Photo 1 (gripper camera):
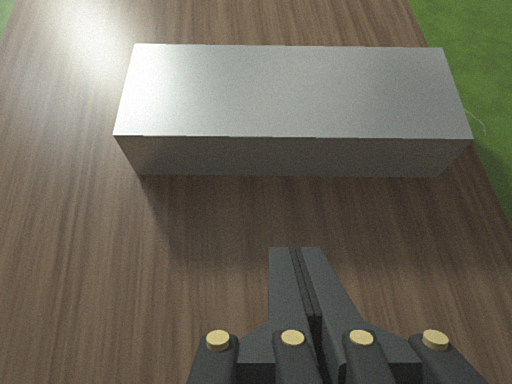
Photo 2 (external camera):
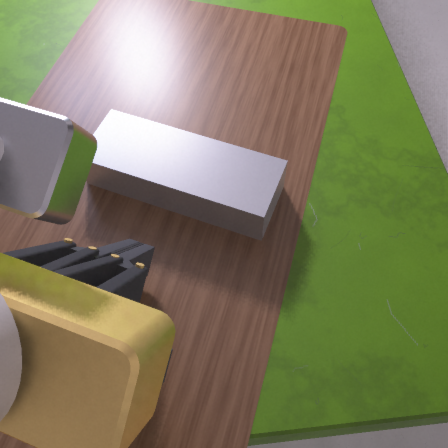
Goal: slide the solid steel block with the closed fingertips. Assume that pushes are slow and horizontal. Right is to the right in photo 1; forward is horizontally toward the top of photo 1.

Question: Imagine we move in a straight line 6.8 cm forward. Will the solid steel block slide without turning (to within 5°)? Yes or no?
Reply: Yes

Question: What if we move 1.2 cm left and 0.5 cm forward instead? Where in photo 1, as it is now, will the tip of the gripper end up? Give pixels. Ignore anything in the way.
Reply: (260, 259)

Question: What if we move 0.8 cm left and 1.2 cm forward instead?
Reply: (270, 241)

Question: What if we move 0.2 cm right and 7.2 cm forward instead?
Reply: (290, 117)
